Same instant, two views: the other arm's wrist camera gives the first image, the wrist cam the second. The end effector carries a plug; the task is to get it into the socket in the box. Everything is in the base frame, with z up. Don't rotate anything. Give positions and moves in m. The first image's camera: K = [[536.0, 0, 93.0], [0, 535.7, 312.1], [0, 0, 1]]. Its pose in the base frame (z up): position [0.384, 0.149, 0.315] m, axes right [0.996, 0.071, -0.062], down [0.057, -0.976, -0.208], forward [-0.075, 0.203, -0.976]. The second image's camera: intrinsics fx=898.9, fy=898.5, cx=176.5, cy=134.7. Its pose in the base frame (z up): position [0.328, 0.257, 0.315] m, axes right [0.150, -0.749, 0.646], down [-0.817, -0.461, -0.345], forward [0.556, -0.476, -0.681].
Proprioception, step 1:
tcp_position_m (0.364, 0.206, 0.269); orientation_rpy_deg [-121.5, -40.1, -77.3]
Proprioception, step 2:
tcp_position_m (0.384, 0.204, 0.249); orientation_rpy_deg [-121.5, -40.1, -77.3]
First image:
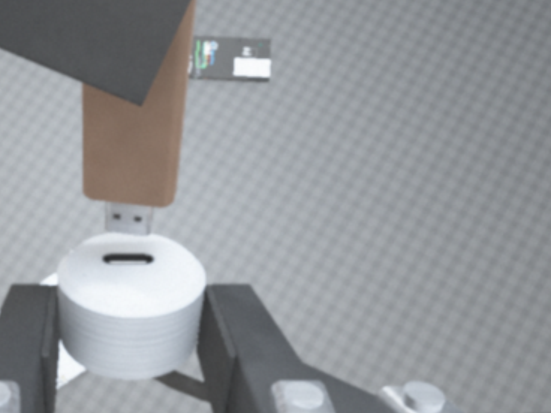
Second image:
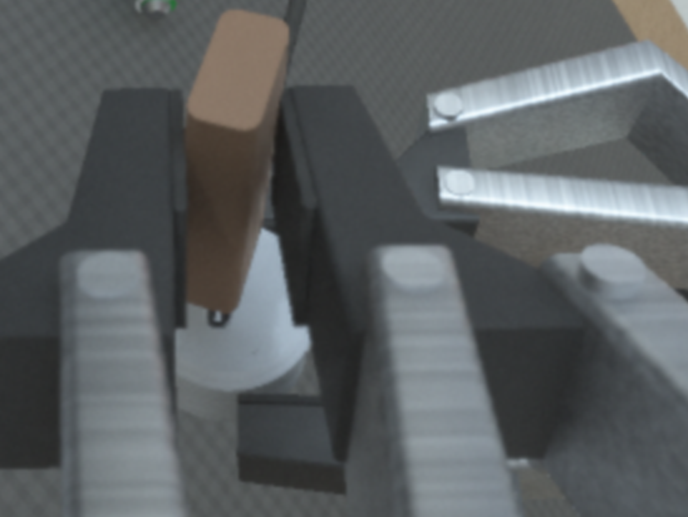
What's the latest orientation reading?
[-121.5, -40.1, -77.3]

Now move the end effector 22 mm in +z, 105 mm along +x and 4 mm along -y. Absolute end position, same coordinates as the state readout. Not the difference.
(0.489, 0.200, 0.271)

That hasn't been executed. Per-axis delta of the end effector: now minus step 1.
(0.020, -0.002, -0.020)

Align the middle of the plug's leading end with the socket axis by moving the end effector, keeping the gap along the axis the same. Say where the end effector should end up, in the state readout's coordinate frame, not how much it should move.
(0.384, 0.204, 0.249)
